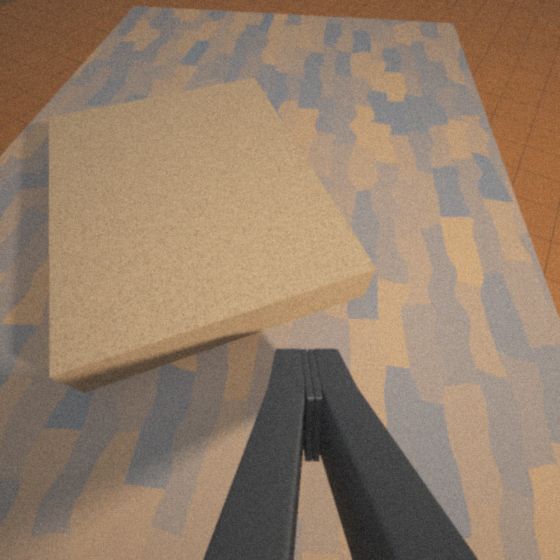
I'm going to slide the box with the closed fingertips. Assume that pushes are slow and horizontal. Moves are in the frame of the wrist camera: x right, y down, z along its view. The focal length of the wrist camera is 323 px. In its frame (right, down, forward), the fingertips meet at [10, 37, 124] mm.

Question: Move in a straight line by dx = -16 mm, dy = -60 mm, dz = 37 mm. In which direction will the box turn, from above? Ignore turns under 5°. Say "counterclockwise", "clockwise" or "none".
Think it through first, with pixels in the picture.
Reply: The push goes from [306, 375] to [268, 233].
In the picture, it goes mostly up.
The center of mass is at [190, 197]. Projected to the push's height, it's at [188, 192].
The push's line passes right of the center of mass.
Pushing up, right of the center of mass, turns it counterclockwise.
Answer: counterclockwise

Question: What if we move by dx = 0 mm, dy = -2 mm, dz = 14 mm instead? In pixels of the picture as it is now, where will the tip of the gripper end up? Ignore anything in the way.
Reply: [303, 361]

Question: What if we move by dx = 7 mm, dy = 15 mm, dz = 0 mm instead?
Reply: [324, 415]

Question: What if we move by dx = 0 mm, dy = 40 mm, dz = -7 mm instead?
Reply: [307, 491]
